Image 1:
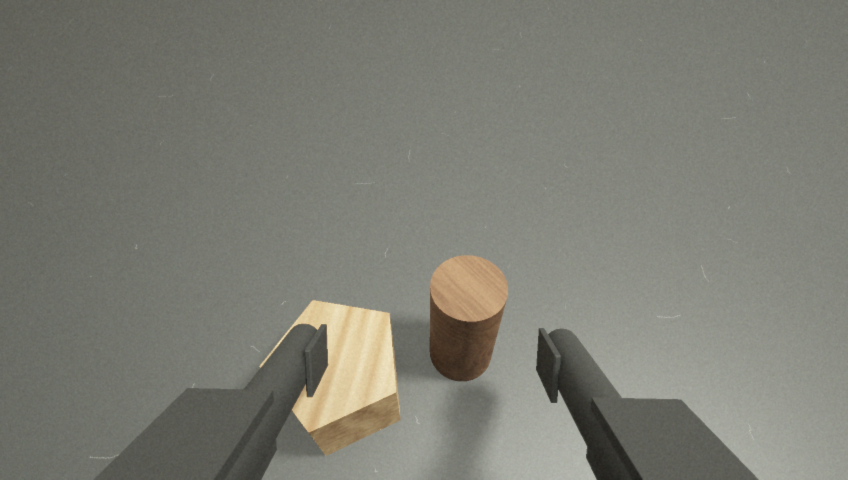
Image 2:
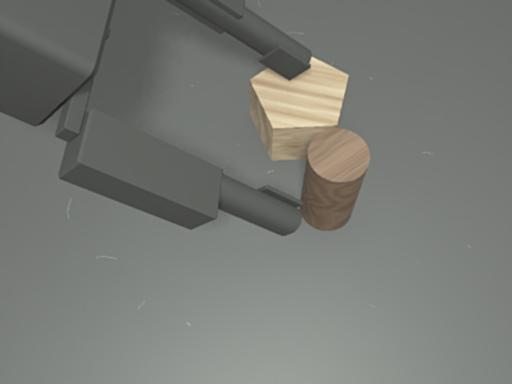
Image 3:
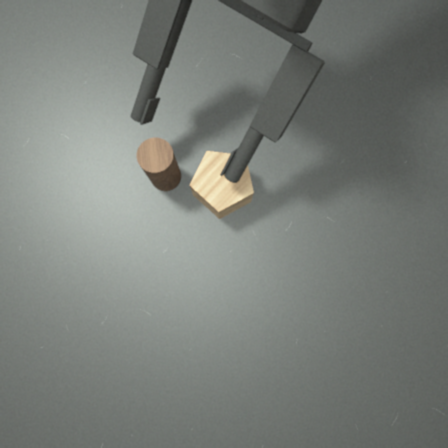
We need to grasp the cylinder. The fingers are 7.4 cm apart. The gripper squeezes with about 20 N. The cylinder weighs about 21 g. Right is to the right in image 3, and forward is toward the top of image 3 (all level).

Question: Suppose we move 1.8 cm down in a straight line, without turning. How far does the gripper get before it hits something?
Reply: About 0.8 cm
